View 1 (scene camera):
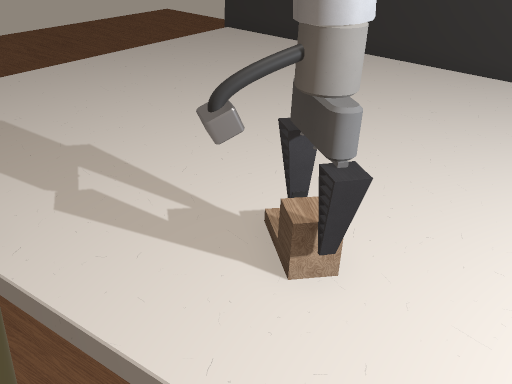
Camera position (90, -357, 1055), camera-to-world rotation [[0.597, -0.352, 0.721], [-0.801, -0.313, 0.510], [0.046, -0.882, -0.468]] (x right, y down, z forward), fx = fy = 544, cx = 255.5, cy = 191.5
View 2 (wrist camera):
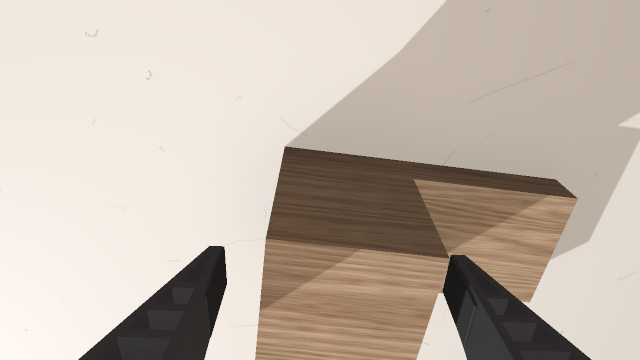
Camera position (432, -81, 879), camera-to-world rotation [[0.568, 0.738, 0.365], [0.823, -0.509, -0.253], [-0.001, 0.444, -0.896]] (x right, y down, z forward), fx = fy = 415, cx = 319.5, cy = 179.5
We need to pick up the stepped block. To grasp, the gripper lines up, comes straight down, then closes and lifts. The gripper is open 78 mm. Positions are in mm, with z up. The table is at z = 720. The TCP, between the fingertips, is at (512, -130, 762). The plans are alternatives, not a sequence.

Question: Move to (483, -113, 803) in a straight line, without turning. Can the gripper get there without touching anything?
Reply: Yes

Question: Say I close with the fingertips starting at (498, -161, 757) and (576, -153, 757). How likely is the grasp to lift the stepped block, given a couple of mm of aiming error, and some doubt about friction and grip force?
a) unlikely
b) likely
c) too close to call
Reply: a

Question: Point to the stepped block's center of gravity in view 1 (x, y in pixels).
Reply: (305, 234)

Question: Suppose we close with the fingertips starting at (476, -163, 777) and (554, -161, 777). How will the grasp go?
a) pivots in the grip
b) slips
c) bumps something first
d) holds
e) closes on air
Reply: b

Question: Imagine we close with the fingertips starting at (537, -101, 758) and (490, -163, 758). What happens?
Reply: It's held firmly, and lifts cleanly.

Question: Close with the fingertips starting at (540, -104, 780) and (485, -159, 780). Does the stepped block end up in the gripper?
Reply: Yes

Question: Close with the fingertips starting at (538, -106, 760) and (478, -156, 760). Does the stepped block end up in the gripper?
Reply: Yes.

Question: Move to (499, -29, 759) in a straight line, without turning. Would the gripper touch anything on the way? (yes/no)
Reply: yes

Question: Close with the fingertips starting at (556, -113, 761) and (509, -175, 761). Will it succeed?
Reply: Yes.

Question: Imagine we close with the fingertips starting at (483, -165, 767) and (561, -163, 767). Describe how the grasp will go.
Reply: It slips out as the fingers close.
